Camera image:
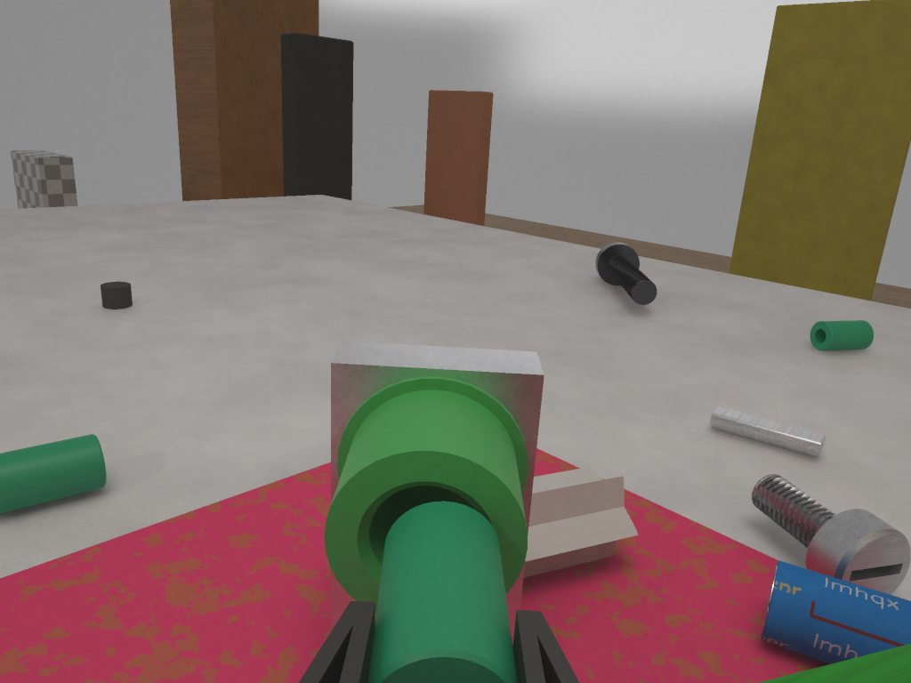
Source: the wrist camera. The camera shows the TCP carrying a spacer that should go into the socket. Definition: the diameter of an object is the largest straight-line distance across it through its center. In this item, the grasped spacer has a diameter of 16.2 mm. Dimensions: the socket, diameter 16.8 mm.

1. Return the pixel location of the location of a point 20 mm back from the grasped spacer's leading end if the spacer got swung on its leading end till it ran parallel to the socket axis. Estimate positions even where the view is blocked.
[436, 656]

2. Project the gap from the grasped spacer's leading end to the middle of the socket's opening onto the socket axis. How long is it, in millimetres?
2.0 mm

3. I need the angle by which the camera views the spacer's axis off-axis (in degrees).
35.9°

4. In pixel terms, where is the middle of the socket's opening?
[425, 542]

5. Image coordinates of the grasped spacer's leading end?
[441, 551]

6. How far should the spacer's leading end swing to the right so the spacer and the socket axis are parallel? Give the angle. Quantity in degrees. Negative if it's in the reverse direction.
1.9

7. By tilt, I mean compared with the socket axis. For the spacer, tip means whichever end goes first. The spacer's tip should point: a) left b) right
b

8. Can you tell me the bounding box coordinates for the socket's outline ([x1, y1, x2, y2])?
[368, 491, 484, 591]

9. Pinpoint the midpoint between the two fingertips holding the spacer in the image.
[442, 667]

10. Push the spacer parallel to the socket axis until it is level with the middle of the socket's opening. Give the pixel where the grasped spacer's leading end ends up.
[442, 542]

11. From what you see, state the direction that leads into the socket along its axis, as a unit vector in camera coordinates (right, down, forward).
[0.01, -0.31, 0.95]

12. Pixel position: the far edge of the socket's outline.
[422, 591]

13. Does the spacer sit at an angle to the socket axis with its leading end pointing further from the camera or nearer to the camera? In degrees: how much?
Nearer, 1.1°
